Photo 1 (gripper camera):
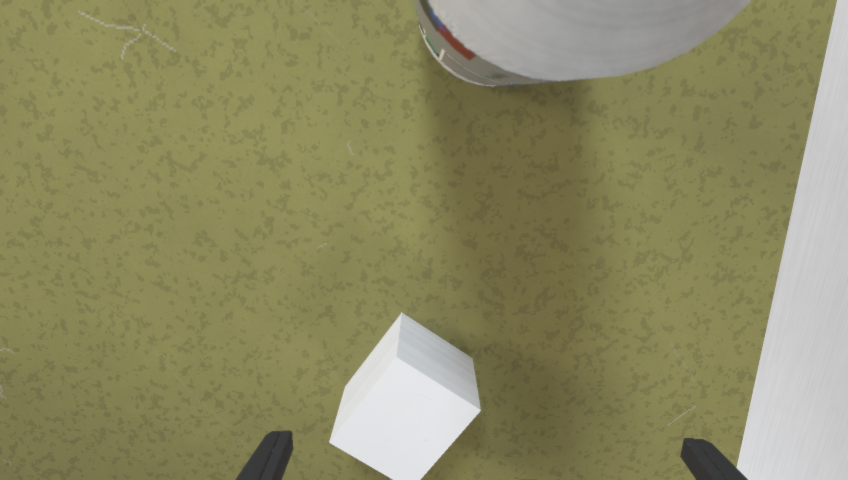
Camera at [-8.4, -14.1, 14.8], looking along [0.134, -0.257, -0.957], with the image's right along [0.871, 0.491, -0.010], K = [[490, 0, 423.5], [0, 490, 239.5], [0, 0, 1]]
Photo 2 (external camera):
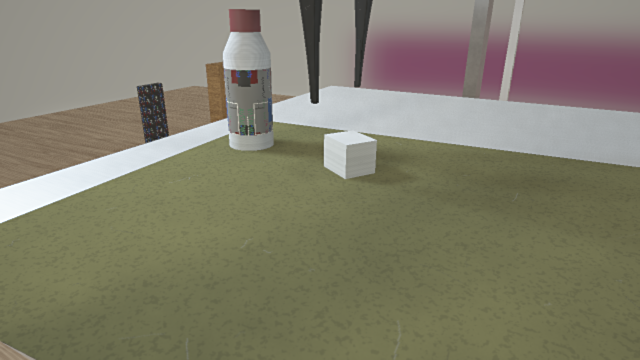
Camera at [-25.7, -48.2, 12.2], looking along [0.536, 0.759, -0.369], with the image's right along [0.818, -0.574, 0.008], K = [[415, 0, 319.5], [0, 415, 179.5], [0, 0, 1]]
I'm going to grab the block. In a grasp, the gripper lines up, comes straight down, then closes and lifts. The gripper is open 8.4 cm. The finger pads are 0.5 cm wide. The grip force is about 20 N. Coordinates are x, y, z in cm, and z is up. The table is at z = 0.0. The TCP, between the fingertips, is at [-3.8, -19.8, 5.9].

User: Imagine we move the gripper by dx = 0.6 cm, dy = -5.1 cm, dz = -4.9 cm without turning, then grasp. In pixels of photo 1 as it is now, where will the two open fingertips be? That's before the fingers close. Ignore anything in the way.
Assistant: [283, 458] and [529, 462]

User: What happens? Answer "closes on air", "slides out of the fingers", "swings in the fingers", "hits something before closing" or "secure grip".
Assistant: closes on air
